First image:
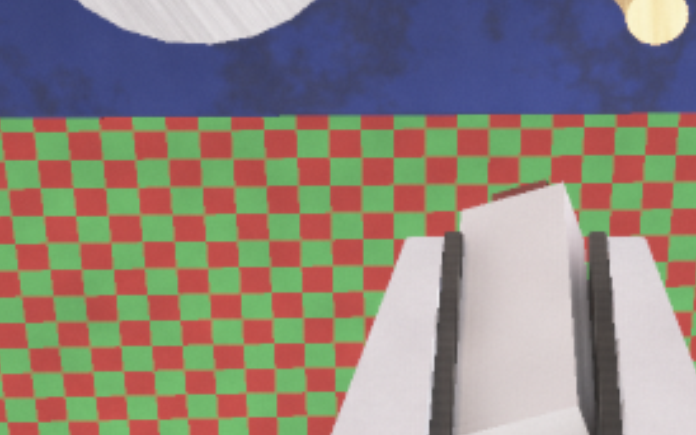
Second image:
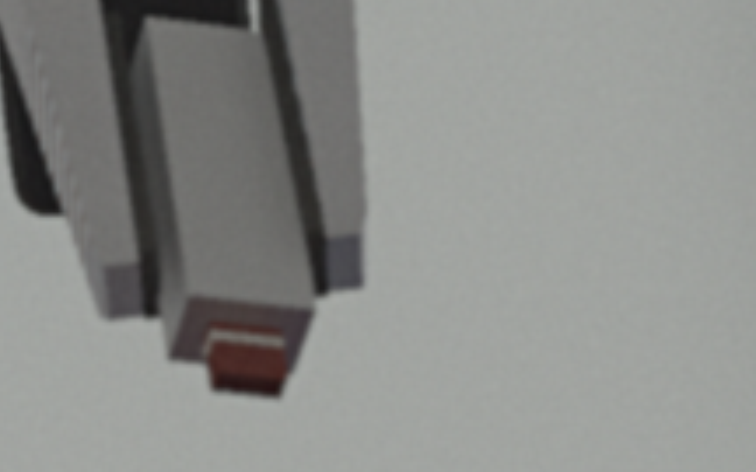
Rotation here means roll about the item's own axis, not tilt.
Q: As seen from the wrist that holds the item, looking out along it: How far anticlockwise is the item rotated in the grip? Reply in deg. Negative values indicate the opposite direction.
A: 18
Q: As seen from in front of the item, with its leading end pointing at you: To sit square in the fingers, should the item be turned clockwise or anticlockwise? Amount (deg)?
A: anticlockwise, 18°
